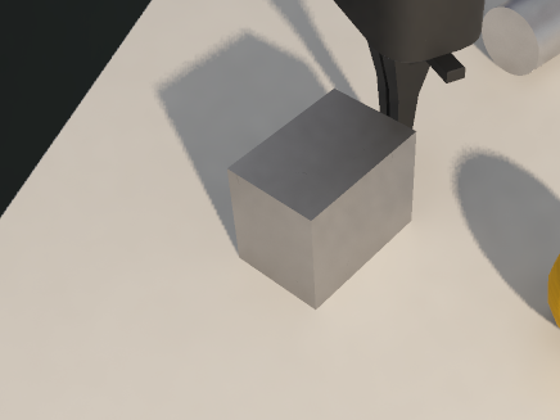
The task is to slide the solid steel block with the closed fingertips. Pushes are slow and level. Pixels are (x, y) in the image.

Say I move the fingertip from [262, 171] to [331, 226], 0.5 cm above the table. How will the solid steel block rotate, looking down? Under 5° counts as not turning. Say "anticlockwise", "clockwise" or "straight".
clockwise
